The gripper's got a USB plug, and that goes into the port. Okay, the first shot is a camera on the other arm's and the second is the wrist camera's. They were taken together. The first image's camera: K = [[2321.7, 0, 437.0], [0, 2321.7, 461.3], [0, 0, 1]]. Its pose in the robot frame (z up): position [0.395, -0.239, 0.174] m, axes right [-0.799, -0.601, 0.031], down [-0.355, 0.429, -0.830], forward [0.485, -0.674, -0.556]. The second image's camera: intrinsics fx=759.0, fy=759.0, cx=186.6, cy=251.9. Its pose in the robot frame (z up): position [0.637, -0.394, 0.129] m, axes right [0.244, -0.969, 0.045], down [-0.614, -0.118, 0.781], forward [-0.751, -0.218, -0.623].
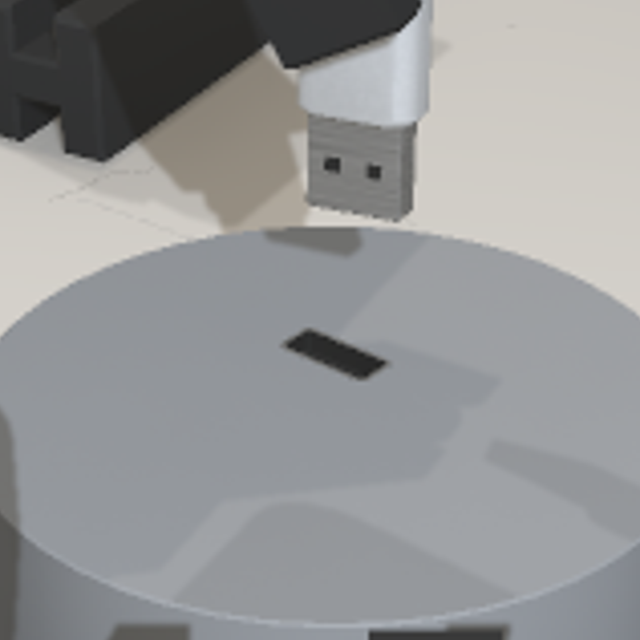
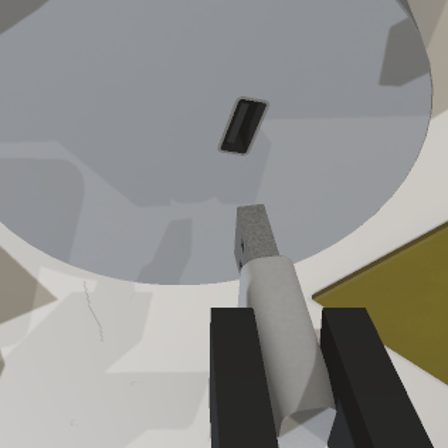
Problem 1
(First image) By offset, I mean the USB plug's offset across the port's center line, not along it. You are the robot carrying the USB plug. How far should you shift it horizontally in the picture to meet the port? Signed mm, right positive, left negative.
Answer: -3 mm
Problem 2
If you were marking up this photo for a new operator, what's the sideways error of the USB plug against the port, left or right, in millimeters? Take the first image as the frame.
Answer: Right, 3 mm
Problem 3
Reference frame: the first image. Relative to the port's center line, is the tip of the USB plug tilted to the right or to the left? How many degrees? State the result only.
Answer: Left, 1°
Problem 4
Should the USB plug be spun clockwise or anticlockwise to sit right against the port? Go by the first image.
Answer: clockwise
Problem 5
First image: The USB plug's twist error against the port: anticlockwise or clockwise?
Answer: The twist error is anticlockwise.
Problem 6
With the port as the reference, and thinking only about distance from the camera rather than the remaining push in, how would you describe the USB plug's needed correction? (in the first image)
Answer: Further from the camera
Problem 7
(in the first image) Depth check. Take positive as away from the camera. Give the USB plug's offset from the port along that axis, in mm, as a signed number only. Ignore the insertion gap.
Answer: -2
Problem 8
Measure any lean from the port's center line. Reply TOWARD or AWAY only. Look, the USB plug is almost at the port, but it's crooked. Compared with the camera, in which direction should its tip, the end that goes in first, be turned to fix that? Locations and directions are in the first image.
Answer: AWAY
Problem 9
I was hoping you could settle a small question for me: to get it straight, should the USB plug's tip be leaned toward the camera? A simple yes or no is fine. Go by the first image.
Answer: No
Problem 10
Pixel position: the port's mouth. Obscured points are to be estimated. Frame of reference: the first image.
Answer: (335, 354)
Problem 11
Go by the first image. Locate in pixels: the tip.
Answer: (359, 208)
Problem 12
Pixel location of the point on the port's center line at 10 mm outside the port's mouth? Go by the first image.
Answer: (335, 284)
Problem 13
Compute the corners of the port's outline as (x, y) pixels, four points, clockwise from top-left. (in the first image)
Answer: (282, 345), (309, 329), (388, 363), (362, 380)
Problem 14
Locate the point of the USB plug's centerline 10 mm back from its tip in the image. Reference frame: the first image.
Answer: (362, 127)
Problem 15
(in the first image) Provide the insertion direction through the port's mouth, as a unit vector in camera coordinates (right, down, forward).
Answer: [-0.03, 0.83, 0.56]
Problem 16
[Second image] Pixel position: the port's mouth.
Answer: (242, 127)
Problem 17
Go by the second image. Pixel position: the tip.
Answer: (248, 229)
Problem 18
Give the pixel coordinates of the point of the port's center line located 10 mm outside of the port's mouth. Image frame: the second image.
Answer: (248, 166)
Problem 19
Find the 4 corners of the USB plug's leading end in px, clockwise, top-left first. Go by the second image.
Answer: (236, 205), (263, 202), (258, 250), (233, 253)
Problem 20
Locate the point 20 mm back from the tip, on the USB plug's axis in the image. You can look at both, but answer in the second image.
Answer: (275, 325)
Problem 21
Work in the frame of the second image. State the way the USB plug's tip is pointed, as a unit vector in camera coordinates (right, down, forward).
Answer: [-0.15, -0.75, 0.64]
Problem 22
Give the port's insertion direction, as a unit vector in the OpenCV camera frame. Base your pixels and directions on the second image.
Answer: [-0.04, -0.78, 0.62]
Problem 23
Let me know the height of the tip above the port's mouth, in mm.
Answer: 21 mm
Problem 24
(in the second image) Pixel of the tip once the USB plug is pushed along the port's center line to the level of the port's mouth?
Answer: (237, 141)
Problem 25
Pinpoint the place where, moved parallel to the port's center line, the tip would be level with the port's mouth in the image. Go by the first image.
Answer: (357, 363)
